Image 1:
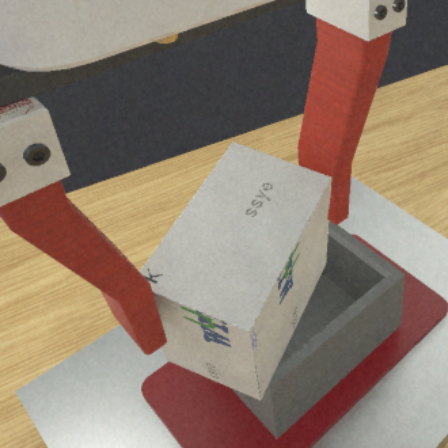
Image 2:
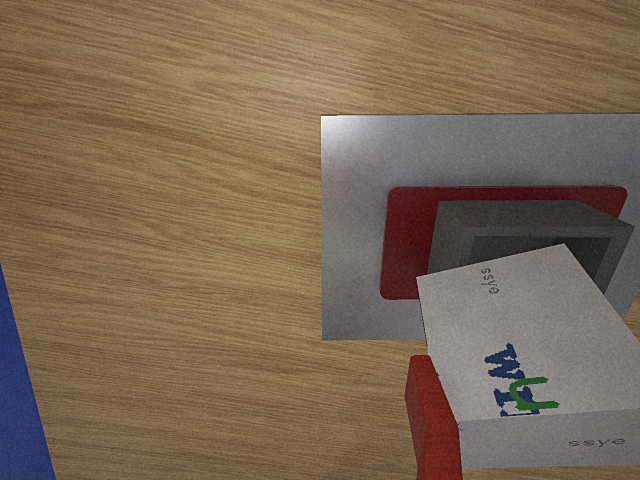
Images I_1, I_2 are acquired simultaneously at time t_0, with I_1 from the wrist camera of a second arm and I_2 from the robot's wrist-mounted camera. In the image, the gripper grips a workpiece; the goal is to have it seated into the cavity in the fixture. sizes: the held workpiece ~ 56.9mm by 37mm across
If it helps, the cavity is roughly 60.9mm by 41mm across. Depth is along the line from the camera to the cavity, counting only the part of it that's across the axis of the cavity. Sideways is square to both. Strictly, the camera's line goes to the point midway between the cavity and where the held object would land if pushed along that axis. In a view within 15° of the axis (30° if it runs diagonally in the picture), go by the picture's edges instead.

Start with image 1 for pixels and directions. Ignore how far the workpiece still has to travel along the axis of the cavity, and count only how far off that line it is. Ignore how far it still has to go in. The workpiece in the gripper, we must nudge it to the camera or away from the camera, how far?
Away from the camera, 13.6 mm.

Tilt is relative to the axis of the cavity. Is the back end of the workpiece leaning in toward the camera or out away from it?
toward

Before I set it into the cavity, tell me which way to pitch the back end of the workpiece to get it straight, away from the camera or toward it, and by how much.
Away from the camera by 14°

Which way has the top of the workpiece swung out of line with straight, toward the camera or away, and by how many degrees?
Toward the camera, 14°

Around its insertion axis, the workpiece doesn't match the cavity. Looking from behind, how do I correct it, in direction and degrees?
Clockwise by 24°

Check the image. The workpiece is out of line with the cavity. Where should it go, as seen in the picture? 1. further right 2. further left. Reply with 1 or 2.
1

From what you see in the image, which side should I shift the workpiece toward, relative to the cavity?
The right

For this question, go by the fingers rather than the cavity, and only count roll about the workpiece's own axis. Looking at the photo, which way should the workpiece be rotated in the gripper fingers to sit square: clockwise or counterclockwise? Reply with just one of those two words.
clockwise

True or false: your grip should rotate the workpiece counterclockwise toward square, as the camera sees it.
False
